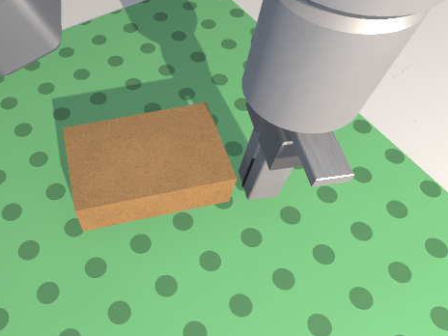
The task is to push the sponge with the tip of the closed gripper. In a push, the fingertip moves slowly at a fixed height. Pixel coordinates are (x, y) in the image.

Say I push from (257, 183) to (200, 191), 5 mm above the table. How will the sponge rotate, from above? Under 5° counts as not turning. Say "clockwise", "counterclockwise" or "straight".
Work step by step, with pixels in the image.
In the image, it goes mostly left.
The center of mass is at (146, 164). Projected to the push's height, it's at (146, 172).
The push's line passes below the center of mass.
Pushing left, below the center of mass, turns it clockwise.
Answer: clockwise
